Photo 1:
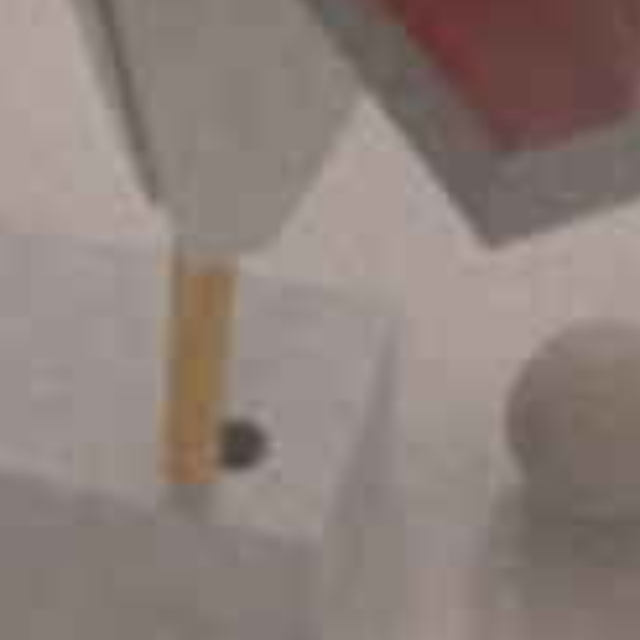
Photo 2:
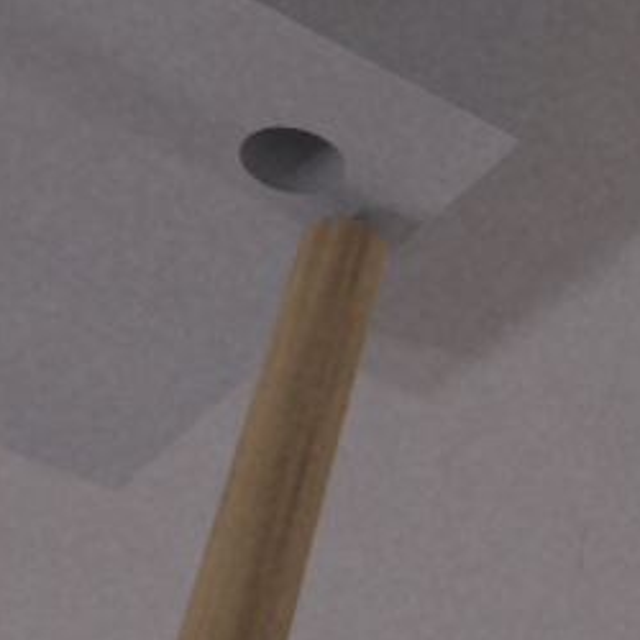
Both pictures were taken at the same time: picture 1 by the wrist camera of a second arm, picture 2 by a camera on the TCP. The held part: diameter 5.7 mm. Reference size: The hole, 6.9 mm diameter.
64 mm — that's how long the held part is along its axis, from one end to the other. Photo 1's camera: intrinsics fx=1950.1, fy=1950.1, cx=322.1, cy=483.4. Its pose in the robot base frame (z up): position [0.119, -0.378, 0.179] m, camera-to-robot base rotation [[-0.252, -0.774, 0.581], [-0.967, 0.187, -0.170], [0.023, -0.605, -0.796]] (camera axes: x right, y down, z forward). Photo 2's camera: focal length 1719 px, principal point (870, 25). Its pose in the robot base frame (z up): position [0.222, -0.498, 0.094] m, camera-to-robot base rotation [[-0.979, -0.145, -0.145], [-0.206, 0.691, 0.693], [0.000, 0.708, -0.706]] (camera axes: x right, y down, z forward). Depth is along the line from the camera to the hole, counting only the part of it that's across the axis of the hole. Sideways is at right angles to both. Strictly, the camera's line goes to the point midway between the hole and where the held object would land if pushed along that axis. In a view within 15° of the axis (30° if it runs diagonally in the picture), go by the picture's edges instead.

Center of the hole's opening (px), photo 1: (234, 444)
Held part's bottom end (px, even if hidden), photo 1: (190, 470)
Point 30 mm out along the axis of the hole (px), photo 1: (230, 240)
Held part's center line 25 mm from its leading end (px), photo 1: (201, 301)
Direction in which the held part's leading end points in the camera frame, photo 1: [-0.09, 0.61, 0.78]
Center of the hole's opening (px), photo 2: (293, 161)
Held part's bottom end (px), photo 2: (345, 240)
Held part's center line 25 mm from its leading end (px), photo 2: (252, 569)
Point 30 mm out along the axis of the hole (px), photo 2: (161, 586)
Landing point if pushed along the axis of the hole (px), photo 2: (351, 218)
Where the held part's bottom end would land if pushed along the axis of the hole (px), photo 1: (191, 481)
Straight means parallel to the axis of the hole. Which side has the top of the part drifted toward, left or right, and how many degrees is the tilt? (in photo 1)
Right, 4°
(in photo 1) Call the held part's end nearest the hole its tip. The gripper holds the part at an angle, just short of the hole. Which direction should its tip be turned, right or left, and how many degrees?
Right, 4 degrees
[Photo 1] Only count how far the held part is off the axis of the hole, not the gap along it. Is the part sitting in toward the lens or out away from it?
in
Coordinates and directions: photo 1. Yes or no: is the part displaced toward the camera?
Yes
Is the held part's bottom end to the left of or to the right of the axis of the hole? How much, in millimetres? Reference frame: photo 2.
Right, 4.7 mm
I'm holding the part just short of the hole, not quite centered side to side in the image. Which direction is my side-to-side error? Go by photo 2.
Rightward.
